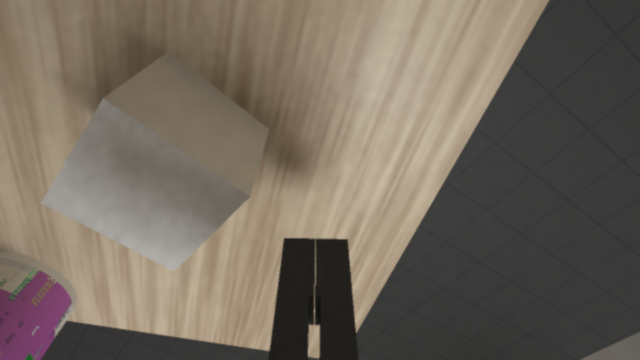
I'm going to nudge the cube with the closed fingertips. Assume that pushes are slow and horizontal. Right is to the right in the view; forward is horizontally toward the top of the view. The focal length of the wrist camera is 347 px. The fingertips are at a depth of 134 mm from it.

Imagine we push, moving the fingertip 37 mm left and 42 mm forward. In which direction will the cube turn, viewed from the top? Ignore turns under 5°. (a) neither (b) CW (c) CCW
c

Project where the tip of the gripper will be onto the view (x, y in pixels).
[197, 158]

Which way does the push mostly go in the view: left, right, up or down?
left

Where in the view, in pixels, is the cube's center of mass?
[171, 160]

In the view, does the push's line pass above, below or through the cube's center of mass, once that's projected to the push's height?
Above it

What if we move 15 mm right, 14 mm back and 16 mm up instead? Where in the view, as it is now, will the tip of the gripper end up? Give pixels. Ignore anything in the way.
[355, 310]

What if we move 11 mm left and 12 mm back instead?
[287, 273]

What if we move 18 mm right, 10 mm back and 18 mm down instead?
[357, 238]
